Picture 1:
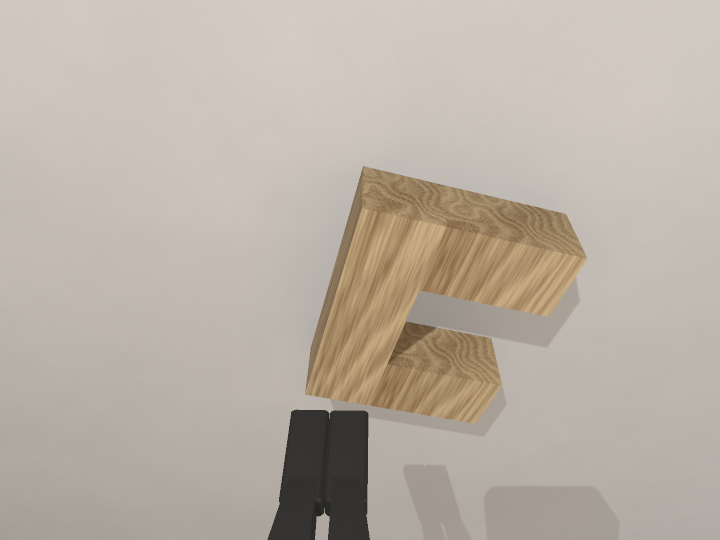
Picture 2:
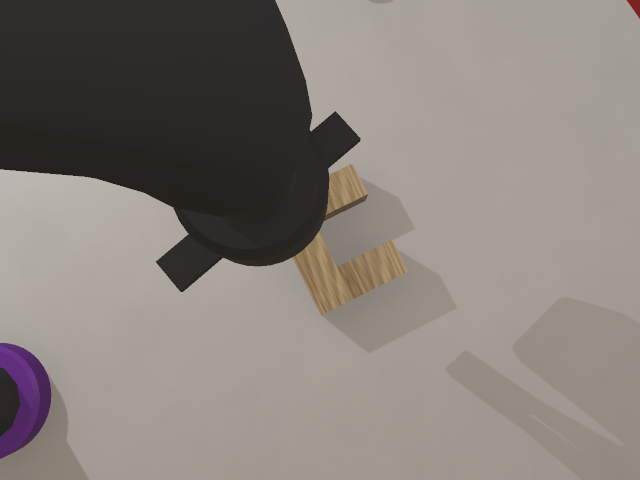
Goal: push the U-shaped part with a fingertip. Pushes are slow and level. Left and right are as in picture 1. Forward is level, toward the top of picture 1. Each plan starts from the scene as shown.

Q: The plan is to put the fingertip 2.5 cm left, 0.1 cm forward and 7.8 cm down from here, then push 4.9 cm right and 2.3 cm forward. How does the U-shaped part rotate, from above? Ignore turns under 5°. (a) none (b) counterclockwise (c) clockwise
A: c

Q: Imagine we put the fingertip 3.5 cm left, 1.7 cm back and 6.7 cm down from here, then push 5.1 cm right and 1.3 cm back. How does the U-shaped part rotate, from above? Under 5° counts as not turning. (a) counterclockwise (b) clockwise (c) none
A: c

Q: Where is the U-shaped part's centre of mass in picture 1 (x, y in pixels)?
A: [413, 308]

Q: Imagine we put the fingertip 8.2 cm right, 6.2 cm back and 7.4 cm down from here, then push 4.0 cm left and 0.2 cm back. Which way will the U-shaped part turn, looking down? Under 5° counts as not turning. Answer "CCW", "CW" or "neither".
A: CW

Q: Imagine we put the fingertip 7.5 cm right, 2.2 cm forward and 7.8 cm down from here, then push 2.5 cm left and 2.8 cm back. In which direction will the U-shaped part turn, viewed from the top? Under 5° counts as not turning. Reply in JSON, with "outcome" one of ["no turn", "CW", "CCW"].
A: {"outcome": "no turn"}

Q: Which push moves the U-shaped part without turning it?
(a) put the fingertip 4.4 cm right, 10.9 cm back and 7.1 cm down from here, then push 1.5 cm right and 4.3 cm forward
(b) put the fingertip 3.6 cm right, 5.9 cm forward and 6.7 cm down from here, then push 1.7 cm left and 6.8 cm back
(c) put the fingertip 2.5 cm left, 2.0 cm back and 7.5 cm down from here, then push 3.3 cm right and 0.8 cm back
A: (c)

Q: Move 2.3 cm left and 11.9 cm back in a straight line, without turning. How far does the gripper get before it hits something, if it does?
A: All the way

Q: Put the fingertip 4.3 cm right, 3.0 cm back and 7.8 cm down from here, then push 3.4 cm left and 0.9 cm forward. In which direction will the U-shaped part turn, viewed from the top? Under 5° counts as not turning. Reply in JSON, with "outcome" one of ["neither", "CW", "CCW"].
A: {"outcome": "CCW"}

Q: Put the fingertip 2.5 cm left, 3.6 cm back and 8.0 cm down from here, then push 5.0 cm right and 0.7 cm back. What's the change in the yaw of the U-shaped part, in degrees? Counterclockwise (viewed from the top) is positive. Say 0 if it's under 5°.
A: 19
